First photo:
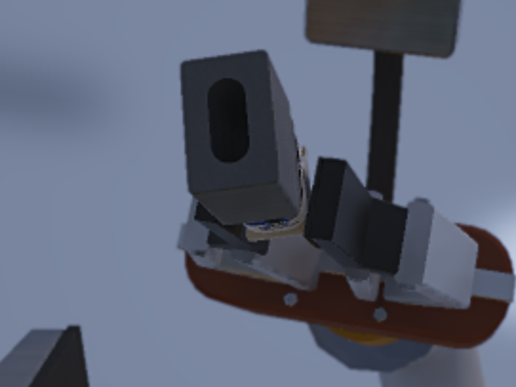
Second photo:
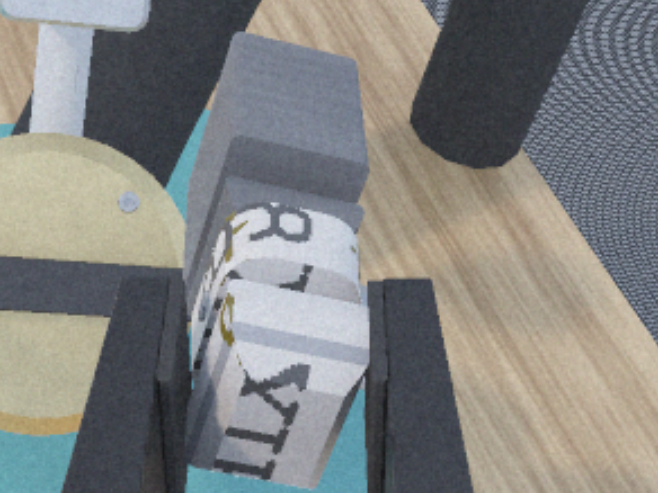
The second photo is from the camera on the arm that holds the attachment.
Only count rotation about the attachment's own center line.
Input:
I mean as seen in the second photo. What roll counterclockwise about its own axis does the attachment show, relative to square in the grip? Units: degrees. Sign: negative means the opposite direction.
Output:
-17

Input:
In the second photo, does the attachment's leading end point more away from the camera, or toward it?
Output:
away

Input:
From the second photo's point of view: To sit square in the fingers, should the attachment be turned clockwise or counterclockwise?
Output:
counterclockwise

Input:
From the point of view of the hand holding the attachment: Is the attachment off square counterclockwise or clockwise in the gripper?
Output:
clockwise
